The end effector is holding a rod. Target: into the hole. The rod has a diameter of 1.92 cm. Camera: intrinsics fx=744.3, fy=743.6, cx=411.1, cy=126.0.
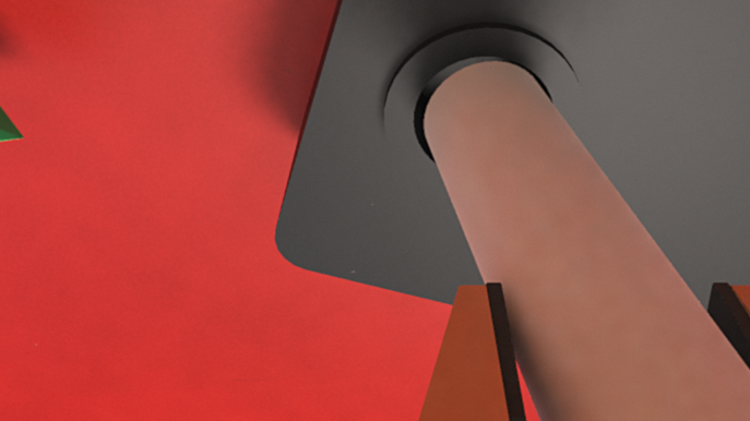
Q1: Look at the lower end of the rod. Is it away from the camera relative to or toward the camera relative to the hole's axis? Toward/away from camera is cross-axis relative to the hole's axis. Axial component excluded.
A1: Toward

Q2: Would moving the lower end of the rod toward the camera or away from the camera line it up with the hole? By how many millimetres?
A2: Away, 2.3 mm

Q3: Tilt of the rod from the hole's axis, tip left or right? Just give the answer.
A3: Left
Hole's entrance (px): (483, 120)
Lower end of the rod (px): (484, 117)
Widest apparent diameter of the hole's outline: 141 px
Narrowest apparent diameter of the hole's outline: 120 px
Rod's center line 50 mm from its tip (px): (625, 370)
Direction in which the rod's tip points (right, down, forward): [-0.19, -0.50, 0.84]
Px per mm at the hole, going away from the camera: 5.4
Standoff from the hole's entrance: 3.2 mm
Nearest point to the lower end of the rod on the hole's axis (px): (485, 130)
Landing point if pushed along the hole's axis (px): (483, 107)
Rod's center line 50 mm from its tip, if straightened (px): (528, 378)
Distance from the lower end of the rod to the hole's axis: 2.4 mm
